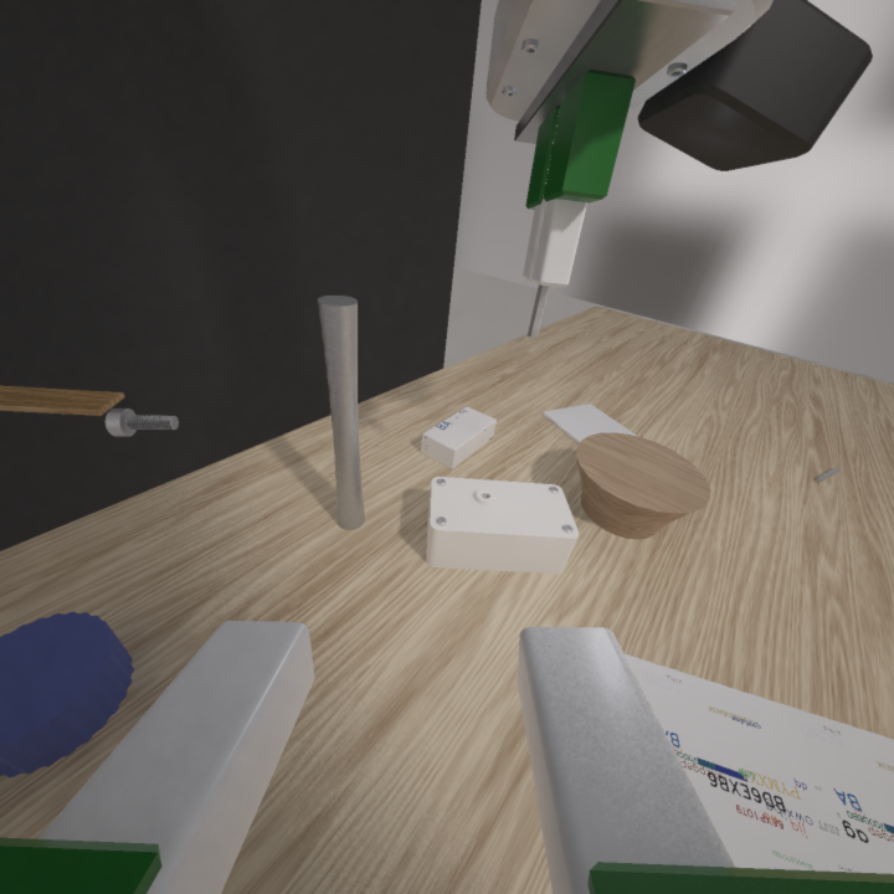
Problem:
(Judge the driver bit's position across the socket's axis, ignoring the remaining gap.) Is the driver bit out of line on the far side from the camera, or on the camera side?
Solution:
On the far side from the camera, 5.0 mm.

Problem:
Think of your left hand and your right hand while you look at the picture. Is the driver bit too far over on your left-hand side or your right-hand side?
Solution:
It's too far over on the right-hand side.

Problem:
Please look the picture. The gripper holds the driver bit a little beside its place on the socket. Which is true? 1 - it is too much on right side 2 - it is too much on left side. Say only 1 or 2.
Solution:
1
